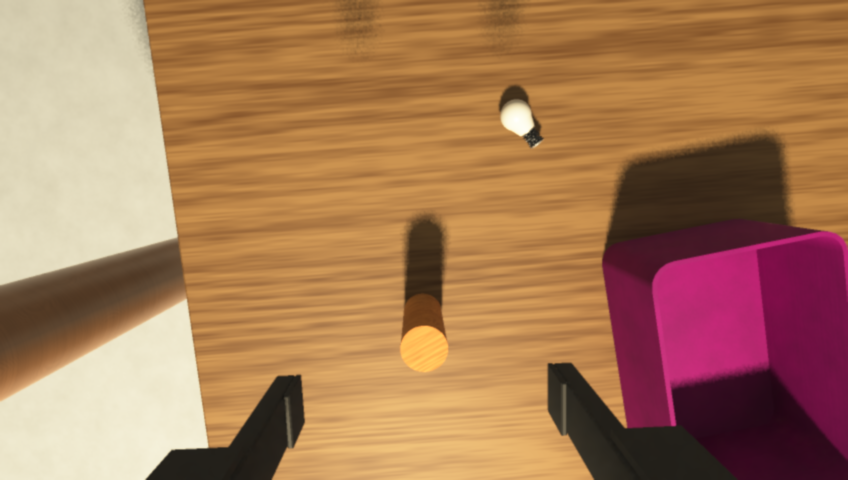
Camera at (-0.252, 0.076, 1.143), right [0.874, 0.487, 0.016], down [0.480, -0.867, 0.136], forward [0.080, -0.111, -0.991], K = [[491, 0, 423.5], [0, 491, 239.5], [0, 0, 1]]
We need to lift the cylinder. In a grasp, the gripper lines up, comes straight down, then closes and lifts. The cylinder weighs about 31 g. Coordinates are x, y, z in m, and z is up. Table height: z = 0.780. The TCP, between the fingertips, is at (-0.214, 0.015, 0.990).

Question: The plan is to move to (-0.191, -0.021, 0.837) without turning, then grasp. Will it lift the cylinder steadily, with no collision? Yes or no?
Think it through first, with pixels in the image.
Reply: Open fingertips: (364, 352) and (488, 346)
Their height above the table: 0.057 m
Way in: clear.
The fingers overlap it by 0.022 m from their tips.
Width at the pads: 0.028 m
Once gripped, the pads press on it about 5° from head-on.
Weight: about 31 g
Center of mass: (423, 328), 0.008 m horizontally from the middle of where it's gripped
The pads can hold that.
Answer: Yes

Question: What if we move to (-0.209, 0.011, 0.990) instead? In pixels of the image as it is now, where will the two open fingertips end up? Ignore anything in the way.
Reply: (312, 415) and (555, 404)

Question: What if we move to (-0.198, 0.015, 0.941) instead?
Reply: (364, 363) and (549, 355)

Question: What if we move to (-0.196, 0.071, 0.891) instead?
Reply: (428, 236) and (582, 230)

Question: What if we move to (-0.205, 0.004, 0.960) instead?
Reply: (330, 395) and (533, 385)
